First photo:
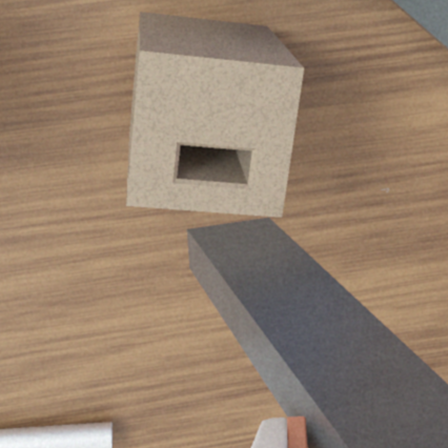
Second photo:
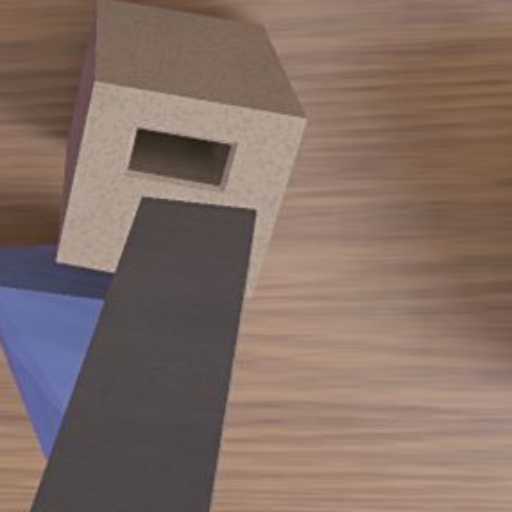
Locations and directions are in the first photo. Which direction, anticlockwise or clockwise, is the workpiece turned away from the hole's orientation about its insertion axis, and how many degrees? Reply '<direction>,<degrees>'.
anticlockwise,9
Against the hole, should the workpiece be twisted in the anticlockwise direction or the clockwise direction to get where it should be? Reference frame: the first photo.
clockwise
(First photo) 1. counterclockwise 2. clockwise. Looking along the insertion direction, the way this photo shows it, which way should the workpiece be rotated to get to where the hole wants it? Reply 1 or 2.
2
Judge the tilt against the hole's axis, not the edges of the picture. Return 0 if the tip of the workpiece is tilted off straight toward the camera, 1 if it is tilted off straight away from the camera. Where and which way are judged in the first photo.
1
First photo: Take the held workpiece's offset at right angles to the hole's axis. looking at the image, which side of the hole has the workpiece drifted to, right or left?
left
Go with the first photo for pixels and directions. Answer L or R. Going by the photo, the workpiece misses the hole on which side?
L
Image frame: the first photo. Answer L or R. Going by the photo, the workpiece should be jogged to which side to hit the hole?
R
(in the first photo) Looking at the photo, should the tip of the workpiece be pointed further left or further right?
It should be pointed further right.
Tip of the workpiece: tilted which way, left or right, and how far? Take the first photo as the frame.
11° to the left
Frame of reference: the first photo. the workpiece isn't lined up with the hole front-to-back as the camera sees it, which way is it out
back, away from the camera
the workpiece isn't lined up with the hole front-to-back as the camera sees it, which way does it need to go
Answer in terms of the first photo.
forward, toward the camera
